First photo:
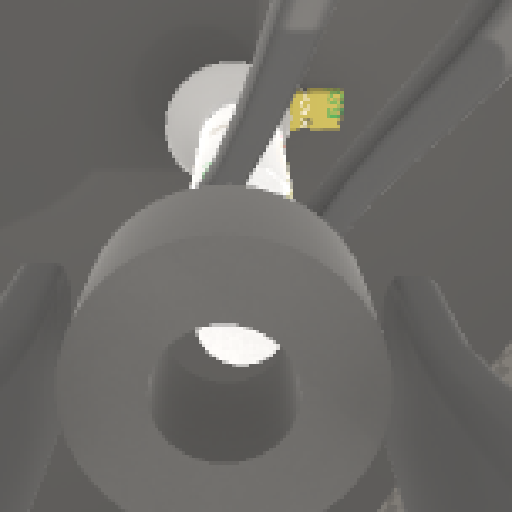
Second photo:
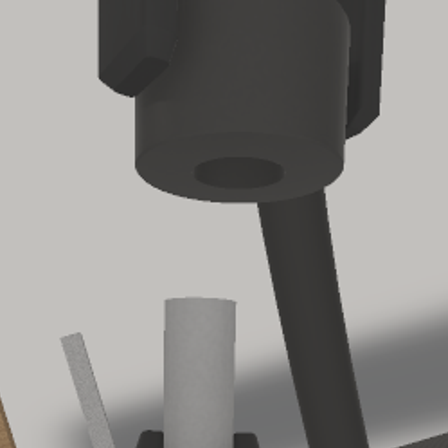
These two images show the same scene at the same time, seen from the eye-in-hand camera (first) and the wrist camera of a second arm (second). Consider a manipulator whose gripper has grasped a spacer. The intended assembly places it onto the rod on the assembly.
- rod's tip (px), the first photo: (241, 323)
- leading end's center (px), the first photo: (226, 323)
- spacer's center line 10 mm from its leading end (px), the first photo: (225, 360)
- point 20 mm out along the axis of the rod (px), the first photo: (242, 391)
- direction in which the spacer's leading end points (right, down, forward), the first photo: [0.00, -0.35, 0.94]
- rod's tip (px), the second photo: (200, 301)
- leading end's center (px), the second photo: (238, 174)
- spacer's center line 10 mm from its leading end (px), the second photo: (240, 102)
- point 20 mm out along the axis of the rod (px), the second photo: (202, 172)
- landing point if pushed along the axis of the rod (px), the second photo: (235, 298)
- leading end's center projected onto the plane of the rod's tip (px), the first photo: (228, 268)
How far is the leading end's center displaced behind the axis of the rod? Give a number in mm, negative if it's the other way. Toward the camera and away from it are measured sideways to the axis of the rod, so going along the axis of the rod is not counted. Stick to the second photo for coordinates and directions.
-5
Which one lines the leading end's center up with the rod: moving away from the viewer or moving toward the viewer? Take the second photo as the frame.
away
